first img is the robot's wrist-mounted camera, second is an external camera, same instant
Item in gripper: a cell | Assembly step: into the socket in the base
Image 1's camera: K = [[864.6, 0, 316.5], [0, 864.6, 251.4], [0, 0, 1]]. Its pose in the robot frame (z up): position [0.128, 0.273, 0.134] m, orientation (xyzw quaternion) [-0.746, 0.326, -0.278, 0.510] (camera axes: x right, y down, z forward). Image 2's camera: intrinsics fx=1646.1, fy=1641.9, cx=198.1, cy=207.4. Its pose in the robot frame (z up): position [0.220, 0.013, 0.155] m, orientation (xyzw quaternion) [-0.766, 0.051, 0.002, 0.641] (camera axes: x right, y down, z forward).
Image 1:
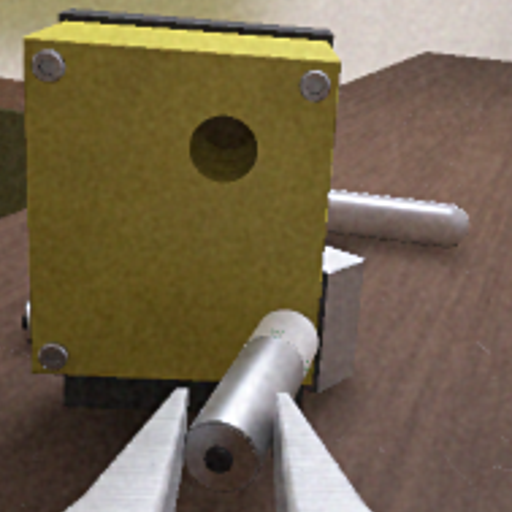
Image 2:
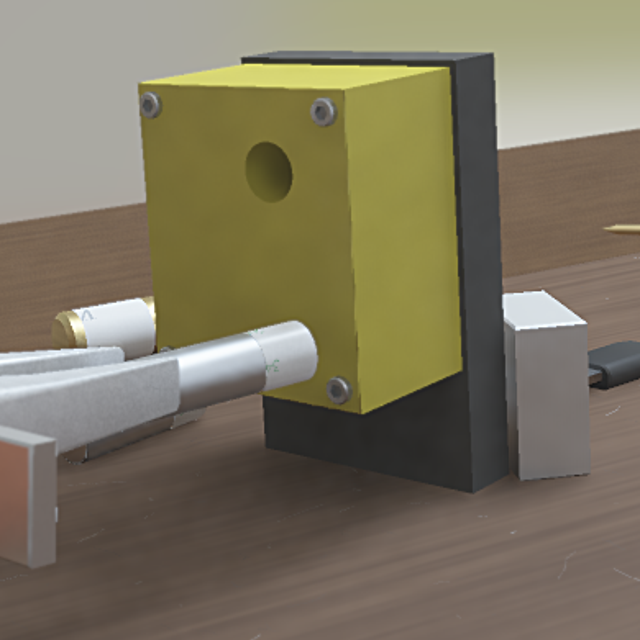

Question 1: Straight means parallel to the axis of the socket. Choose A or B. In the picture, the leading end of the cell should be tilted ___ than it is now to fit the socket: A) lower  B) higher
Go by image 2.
B
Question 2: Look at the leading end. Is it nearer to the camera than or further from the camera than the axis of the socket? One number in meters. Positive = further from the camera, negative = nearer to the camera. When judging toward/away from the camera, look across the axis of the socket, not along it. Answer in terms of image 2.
-0.0031
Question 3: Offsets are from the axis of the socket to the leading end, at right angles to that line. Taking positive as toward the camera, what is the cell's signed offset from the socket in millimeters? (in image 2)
+3.1 mm
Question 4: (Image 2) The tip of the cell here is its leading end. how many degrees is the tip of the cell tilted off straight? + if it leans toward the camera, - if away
+15°
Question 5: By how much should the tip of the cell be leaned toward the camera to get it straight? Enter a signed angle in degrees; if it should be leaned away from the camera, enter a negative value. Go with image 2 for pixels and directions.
-15°
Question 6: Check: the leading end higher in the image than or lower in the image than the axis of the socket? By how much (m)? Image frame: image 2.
lower, 0.0429 m
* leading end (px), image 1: [287, 338]
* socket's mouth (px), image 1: [223, 149]
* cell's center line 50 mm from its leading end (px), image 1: [219, 457]
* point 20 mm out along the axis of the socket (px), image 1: [219, 171]
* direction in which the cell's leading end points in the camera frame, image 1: [0.20, -0.32, 0.93]
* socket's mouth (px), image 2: [268, 172]
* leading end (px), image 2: [300, 350]
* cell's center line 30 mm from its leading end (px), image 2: [192, 377]
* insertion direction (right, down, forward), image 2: [0.67, -0.18, 0.72]
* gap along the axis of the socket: 0.0118 m
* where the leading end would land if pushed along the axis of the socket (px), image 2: [331, 338]
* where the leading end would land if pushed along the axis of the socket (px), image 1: [285, 317]
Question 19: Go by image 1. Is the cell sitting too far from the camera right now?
Yes
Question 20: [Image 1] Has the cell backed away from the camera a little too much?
Yes
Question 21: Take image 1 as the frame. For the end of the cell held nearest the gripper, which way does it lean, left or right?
left
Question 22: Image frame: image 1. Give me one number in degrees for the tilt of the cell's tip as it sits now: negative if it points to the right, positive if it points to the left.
-15°
